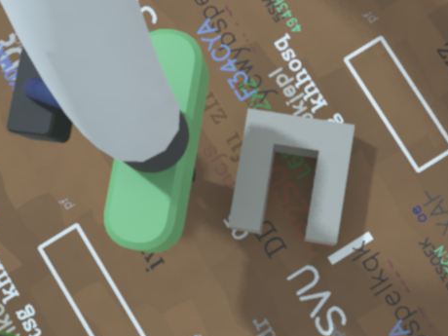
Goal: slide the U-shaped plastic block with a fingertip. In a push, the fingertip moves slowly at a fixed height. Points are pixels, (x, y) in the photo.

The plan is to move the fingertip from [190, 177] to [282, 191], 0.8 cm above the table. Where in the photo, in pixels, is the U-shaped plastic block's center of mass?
[293, 171]

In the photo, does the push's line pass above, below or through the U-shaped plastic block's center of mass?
Below it

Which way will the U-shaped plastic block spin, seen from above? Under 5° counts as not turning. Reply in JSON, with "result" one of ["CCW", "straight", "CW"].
{"result": "CCW"}
